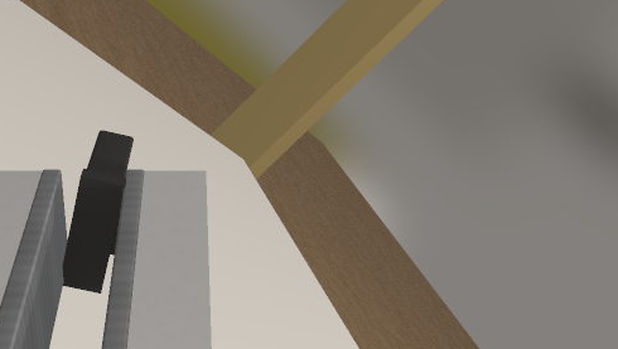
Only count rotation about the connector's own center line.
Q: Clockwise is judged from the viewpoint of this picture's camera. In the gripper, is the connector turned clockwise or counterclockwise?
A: clockwise

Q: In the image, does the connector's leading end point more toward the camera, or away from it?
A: away
